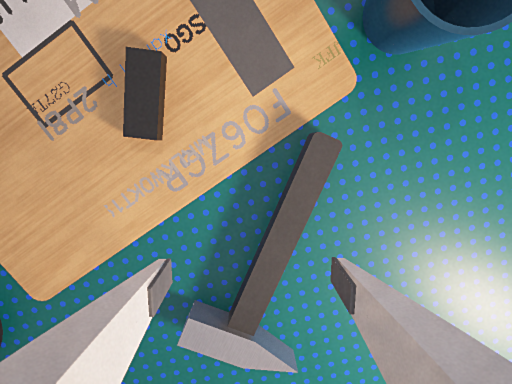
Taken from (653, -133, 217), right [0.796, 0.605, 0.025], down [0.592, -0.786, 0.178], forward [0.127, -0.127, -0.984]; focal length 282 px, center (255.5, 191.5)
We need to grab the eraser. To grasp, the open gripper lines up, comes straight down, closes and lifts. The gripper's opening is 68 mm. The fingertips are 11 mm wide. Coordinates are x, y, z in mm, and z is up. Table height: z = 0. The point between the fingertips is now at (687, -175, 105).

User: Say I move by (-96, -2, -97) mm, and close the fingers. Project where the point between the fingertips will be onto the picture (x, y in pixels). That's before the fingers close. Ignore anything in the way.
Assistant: (142, 137)

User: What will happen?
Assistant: It's held firmly, and lifts cleanly.

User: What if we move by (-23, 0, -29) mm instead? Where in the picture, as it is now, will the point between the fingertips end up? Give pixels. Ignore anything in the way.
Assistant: (216, 220)

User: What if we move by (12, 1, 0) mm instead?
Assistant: (275, 282)
